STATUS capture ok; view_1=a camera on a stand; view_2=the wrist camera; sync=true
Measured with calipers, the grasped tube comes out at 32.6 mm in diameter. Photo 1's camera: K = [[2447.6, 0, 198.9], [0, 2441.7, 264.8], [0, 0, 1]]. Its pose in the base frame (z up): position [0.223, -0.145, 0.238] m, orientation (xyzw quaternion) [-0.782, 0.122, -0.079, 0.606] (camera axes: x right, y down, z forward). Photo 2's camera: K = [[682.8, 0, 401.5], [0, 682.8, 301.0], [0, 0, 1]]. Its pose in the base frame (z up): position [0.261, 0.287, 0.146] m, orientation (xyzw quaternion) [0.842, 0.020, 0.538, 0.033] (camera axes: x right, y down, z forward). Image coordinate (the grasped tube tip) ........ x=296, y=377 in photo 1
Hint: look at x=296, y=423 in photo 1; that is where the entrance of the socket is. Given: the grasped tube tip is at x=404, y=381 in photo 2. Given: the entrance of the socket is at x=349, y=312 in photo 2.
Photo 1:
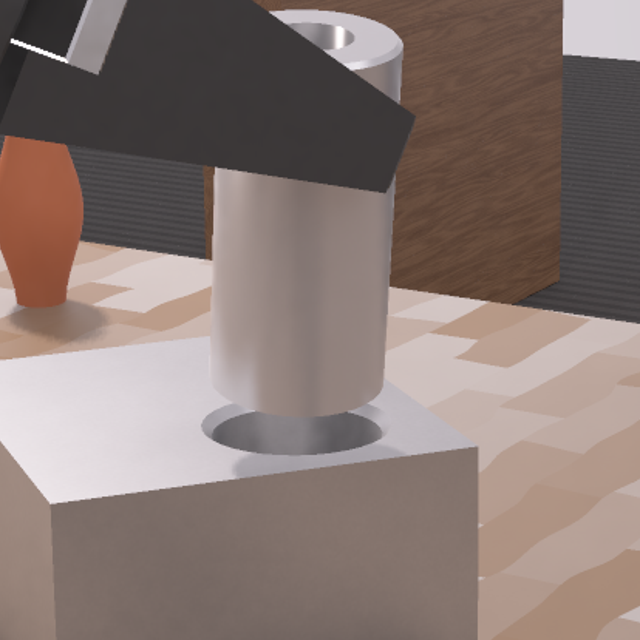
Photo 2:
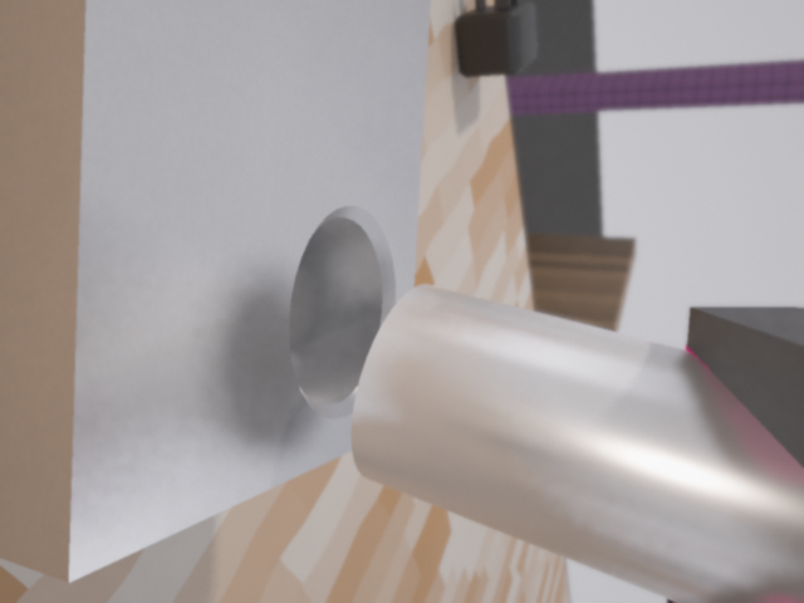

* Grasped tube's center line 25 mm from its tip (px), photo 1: x=301, y=254
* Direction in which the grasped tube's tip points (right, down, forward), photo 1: [-0.02, 0.92, 0.40]
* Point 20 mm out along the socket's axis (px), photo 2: x=458, y=323
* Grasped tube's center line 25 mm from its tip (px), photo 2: x=554, y=430
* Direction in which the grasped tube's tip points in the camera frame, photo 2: [-0.88, -0.24, 0.41]
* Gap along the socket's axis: 12.8 mm
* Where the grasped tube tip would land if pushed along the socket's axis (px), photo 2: x=336, y=372
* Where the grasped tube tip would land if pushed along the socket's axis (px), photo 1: x=297, y=441

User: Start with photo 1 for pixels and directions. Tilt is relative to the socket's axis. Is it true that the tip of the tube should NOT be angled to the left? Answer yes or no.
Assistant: yes

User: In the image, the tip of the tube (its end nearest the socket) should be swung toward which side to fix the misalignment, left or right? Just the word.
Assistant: right

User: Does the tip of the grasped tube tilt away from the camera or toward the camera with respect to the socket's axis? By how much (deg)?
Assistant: 9° away

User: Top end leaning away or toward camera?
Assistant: toward

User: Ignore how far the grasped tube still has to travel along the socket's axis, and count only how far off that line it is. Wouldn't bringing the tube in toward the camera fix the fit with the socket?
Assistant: No

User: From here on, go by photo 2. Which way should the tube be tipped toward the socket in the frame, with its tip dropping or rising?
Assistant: dropping

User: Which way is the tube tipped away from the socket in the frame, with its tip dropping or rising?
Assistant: rising
